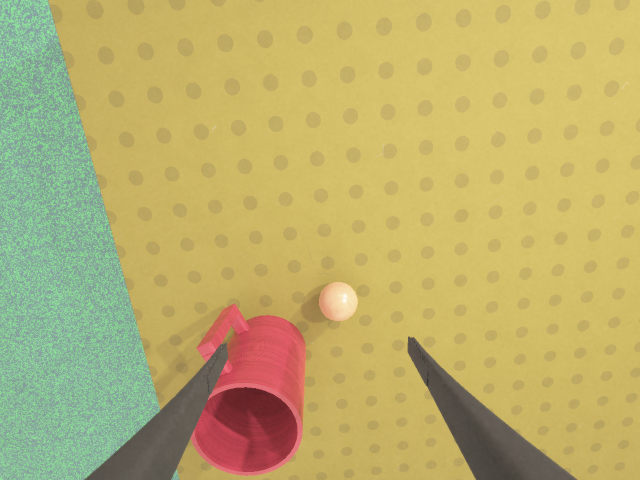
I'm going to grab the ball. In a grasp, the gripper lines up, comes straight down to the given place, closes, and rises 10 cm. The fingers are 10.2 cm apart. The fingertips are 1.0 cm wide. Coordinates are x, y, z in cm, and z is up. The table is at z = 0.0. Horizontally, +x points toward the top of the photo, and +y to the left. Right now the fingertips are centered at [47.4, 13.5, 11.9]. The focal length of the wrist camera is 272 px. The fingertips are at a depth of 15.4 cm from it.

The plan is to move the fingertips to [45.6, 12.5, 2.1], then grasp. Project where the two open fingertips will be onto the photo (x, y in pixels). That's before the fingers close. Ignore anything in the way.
[271, 302] and [380, 298]

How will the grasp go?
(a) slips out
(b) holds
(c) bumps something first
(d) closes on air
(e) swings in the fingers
b

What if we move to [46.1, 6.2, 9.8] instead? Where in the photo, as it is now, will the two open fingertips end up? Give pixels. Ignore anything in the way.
[350, 346] and [503, 340]

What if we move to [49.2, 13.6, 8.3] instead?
[240, 293] and [390, 289]

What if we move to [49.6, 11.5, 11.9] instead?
[261, 313] and [445, 307]

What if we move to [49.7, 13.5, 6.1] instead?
[249, 275] and [383, 271]

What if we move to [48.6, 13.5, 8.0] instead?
[243, 300] and [389, 295]

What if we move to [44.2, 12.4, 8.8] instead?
[259, 363] and [404, 358]

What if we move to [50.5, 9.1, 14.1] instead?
[303, 316] and [520, 309]

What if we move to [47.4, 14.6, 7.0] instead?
[233, 309] and [370, 305]
